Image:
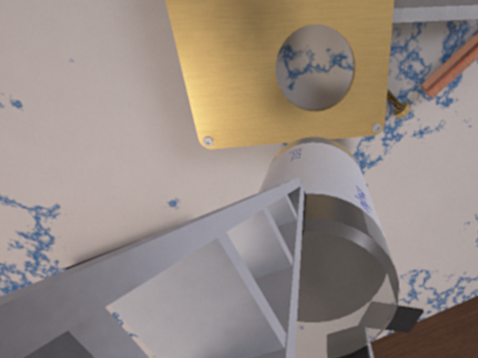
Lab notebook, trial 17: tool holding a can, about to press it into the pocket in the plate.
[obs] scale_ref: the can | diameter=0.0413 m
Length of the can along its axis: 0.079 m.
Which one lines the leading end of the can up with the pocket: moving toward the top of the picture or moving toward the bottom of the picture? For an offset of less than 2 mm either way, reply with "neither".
Up
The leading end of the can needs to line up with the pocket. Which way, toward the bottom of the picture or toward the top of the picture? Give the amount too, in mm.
Up, 31.8 mm
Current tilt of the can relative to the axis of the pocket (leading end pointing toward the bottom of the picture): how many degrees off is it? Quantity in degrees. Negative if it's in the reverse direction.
7
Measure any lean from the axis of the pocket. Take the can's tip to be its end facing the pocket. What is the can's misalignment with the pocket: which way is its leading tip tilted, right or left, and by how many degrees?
Right, 8 degrees
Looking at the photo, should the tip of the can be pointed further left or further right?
It should be pointed further left.
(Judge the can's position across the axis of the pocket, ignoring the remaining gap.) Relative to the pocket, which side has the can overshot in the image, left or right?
Left
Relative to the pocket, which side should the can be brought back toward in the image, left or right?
Right
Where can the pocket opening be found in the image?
(316, 70)
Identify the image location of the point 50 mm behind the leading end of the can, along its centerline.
(312, 240)
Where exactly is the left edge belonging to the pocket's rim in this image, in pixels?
(275, 71)
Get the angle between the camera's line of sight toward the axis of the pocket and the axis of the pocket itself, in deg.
12 degrees
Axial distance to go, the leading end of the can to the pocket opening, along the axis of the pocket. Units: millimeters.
Hard to tell when looking along the axis: probably 60 to 82 mm. A side view would help.
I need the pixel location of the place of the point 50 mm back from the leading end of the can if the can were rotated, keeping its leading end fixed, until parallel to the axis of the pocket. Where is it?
(334, 255)
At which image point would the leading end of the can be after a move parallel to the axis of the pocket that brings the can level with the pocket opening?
(298, 126)
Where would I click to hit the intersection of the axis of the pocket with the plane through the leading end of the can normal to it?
(342, 108)
